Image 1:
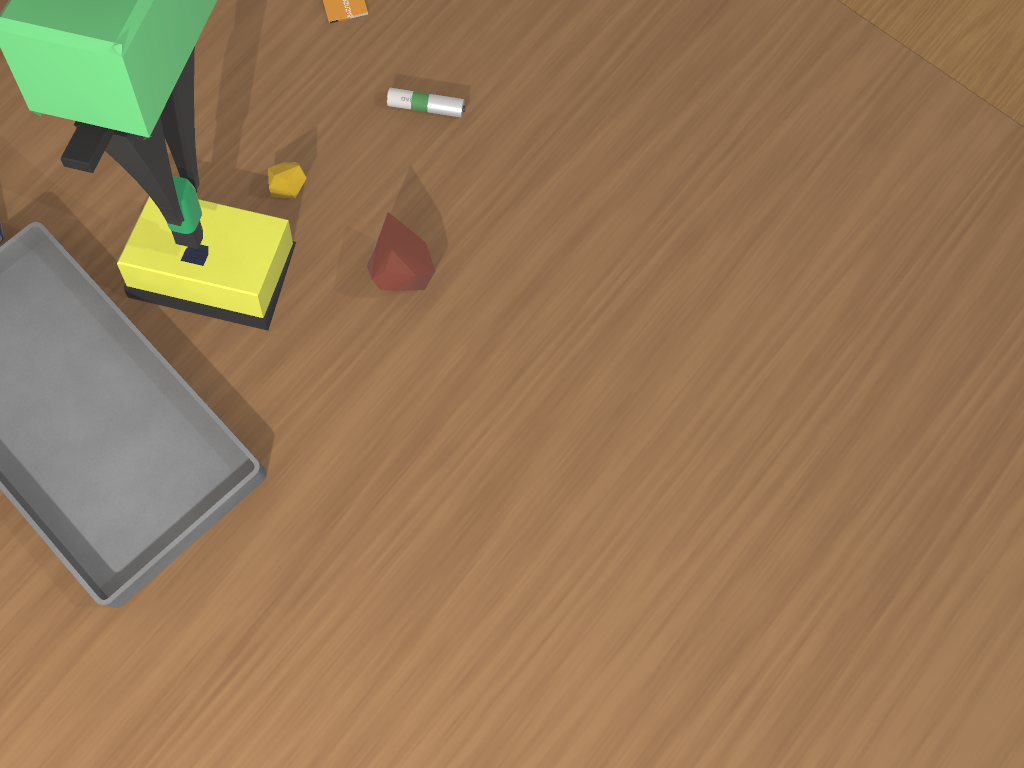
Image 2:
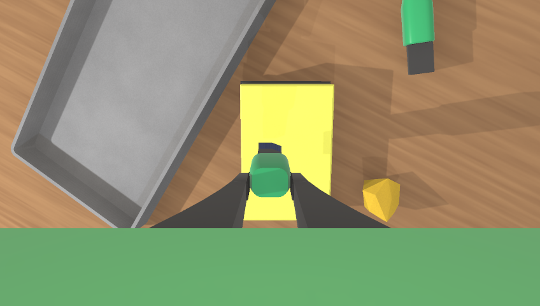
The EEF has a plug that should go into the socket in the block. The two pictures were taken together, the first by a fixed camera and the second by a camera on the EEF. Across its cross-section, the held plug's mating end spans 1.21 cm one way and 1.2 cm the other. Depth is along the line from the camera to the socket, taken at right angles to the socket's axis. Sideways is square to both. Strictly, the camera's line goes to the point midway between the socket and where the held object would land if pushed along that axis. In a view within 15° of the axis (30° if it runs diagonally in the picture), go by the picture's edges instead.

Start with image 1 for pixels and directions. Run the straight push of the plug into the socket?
Yes. It's lined up and straight, so push it straight in.
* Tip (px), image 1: [191, 237]
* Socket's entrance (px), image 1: [196, 253]
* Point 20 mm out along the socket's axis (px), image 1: [188, 231]
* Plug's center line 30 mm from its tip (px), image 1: [179, 202]
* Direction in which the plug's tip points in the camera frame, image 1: [-0.06, 0.46, 0.89]
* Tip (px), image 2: [270, 160]
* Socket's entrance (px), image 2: [269, 153]
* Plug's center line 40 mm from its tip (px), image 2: [270, 182]
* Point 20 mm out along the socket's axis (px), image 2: [269, 162]
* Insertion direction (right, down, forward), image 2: [0.00, -0.21, 0.98]
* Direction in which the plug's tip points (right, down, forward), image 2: [0.00, -0.21, 0.98]
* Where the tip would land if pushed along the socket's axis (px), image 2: [270, 154]
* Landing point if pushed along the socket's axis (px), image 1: [196, 253]

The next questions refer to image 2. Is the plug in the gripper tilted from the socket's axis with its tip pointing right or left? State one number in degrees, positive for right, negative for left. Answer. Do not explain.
0
